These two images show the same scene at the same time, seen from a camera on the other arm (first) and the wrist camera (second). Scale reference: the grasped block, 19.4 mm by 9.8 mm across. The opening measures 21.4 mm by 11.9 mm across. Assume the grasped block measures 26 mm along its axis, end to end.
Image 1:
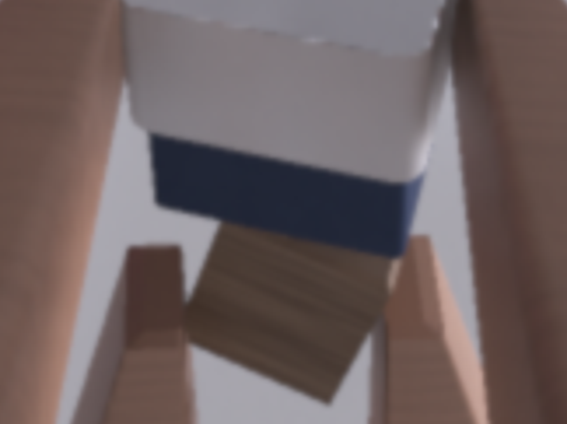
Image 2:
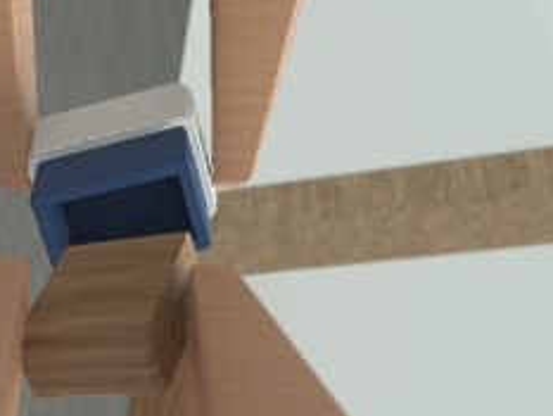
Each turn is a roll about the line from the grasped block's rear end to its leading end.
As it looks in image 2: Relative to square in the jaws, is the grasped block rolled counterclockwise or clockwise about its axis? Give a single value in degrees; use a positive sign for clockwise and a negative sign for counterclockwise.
-20
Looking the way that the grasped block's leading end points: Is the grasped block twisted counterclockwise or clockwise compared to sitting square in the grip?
counterclockwise
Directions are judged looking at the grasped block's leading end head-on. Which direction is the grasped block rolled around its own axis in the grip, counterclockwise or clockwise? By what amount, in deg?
20° clockwise
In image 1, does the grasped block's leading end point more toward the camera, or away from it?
toward
